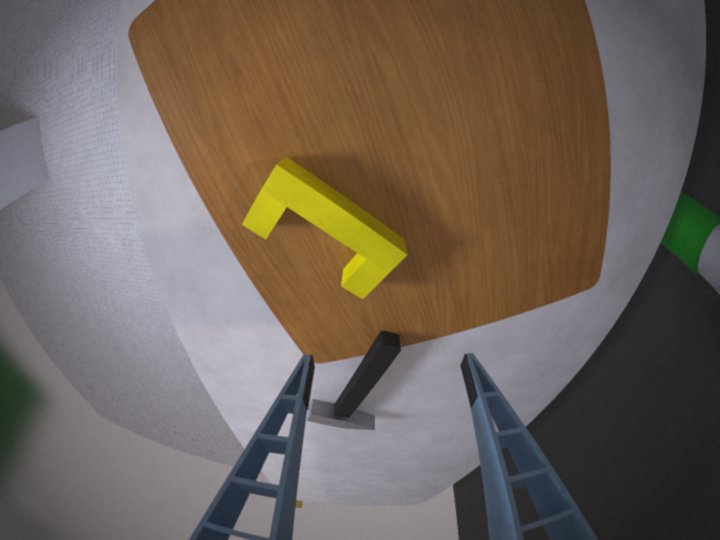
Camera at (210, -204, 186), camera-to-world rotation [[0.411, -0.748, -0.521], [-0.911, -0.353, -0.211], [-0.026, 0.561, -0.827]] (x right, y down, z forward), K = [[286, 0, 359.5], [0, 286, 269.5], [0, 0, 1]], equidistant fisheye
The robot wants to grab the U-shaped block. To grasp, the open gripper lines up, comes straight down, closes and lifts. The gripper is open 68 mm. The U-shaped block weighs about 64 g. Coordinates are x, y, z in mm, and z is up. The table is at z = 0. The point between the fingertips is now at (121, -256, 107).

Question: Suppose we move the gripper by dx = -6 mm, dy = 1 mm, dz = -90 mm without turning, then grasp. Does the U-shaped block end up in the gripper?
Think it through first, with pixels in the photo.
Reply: Open fingertips: (328, 262) and (424, 262)
Their height above the table: 17 mm
Way in: clear.
The fingers overlap it by 5 mm from their tips.
Width at the pads: 31 mm
Once gripped, the pads press on it about 10° from head-on.
Weight: about 64 g
Center of mass: (330, 225), 41 mm horizontally from the middle of where it's gripped
The pads can hold that.
Answer: Yes.

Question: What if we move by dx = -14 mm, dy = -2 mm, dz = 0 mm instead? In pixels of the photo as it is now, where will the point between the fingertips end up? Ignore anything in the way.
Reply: (378, 379)

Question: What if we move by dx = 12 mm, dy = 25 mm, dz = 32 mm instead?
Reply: (341, 399)

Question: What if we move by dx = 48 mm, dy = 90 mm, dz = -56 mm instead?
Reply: (262, 151)

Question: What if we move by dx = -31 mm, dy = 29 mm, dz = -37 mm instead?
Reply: (317, 327)
